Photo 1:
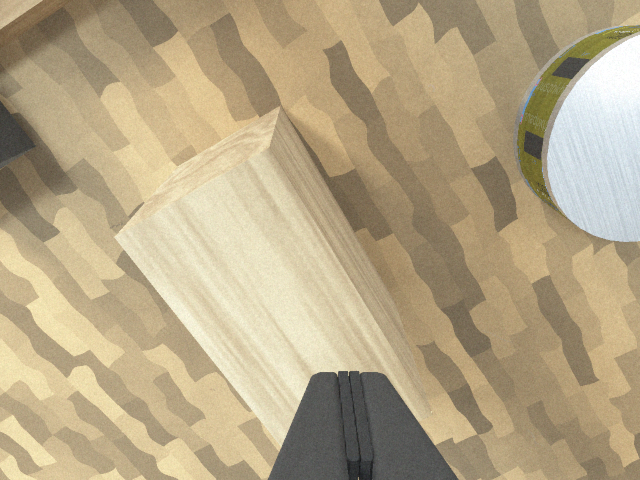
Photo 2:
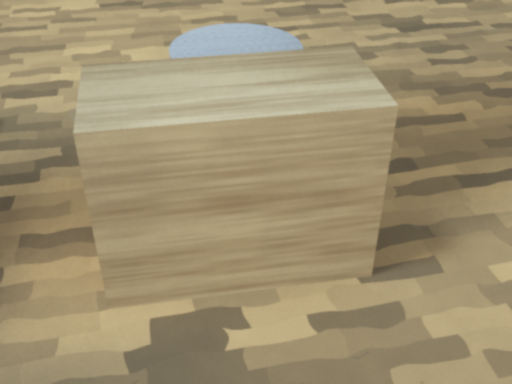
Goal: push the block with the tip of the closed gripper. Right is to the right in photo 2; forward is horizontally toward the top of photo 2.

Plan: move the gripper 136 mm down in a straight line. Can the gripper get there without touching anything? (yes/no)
no
